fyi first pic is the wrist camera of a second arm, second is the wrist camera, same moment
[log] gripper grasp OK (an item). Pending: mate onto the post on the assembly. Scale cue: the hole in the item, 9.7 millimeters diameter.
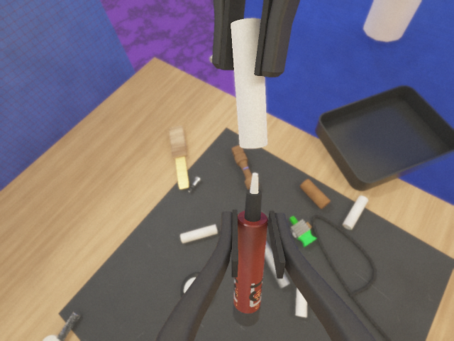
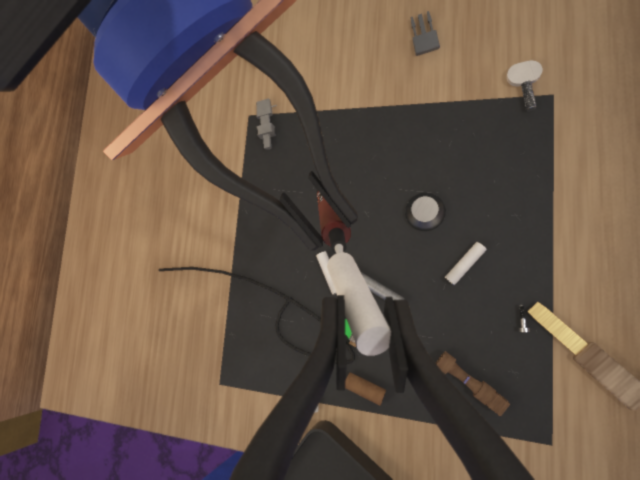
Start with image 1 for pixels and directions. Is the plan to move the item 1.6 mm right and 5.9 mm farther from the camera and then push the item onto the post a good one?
Not yet. Tilt the item's rear end 6.6 deg right and 4.0 deg closer to the camera, pivoting on its leading end. Then make that move, and guide it straight on.
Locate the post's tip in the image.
[255, 174]
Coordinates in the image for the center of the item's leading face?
[253, 145]
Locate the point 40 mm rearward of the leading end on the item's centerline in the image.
[247, 45]
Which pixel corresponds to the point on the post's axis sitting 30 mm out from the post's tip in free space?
[259, 111]
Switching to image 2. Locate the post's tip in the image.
[340, 257]
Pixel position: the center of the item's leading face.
[340, 264]
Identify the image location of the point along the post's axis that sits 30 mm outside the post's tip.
[347, 294]
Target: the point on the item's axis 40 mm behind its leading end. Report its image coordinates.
[367, 324]
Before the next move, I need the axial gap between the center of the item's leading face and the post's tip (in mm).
16.0 mm
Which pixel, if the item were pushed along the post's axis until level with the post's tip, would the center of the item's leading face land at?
[337, 246]
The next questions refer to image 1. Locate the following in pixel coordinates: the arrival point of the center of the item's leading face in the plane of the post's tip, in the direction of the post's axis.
[251, 178]
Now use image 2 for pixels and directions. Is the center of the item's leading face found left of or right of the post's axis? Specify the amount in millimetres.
left, 0.6 mm
